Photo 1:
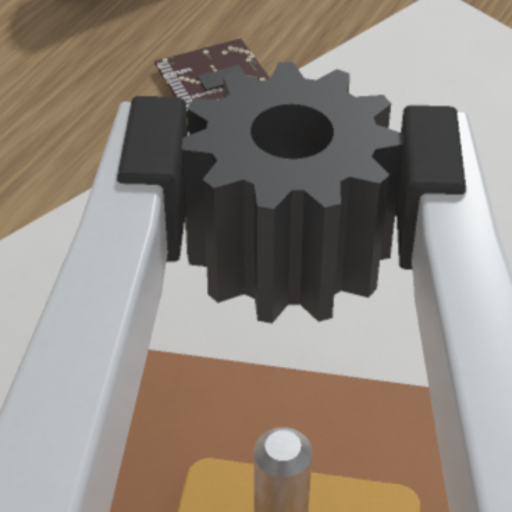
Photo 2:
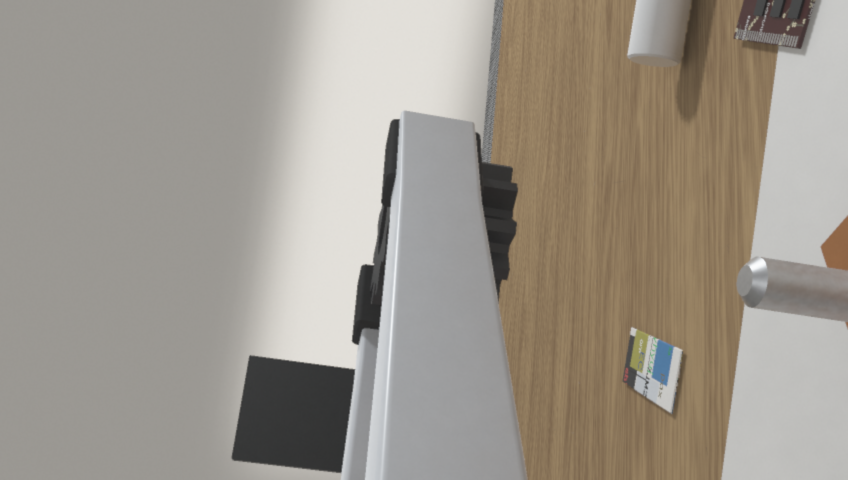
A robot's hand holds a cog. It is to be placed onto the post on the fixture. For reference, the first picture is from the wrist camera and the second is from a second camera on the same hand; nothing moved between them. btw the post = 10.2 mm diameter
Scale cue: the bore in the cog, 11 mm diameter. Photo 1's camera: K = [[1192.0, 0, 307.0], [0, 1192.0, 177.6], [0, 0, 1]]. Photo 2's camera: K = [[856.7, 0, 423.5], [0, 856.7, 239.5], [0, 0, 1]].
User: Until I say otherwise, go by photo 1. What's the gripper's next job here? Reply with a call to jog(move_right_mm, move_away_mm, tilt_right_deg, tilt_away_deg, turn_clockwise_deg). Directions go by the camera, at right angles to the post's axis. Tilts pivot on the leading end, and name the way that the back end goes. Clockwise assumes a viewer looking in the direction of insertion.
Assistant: jog(0.0, 0.1, 0, 0, 0)
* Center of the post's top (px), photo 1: (283, 445)
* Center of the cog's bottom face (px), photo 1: (289, 245)
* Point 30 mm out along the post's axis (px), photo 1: (286, 334)
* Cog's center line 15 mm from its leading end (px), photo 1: (291, 169)
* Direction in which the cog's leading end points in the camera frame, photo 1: [-0.03, 0.73, 0.69]
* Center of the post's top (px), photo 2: (744, 280)
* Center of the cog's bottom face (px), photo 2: (497, 242)
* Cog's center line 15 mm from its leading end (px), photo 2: (419, 231)
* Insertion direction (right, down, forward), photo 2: [0.98, 0.15, 0.12]
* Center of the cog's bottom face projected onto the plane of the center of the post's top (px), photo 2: (744, 280)
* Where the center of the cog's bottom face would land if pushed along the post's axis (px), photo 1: (283, 446)
